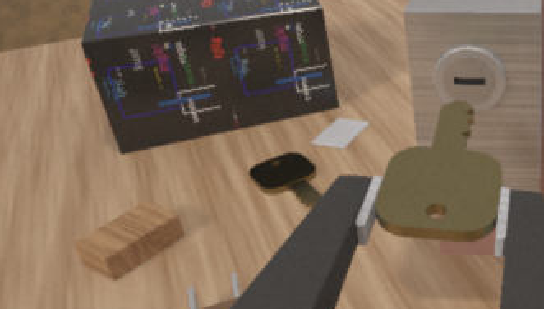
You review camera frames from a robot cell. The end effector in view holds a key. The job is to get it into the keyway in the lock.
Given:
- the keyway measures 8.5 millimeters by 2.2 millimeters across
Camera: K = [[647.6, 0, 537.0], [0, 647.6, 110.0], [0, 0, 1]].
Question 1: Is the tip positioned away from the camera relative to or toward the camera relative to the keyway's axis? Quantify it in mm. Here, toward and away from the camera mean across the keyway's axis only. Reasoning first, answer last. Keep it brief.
Tip at (460, 103), keyway at (469, 81)
Gap along the axis ≈ 14.8 mm
Pushed straight in, it lands at (467, 77)
Its miss has a component of 3.6 px toward the camera
Scale that way ≈ 3.36 px/mm
Offset = 3.6 / 3.36 = 1.1 mm
Answer: toward, 1.1 mm
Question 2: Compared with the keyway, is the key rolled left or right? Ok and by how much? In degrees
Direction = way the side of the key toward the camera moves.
right, 5°
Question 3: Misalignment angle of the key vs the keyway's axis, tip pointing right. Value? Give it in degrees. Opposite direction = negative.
-1
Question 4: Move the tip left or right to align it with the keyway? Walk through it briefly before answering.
Tip at (460, 103), keyway at (469, 81)
Gap along the axis ≈ 14.8 mm
Pushed straight in, it lands at (467, 77)
Its miss has a component of 3.1 px left
Scale that way ≈ 3.81 px/mm
Offset = 3.1 / 3.81 = 0.8 mm
Answer: right
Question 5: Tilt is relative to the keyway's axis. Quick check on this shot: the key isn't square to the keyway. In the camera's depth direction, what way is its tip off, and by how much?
Toward the camera, 6°
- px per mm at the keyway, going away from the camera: 3.4
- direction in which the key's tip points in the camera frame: [0.03, -0.58, 0.82]
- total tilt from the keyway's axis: 6°
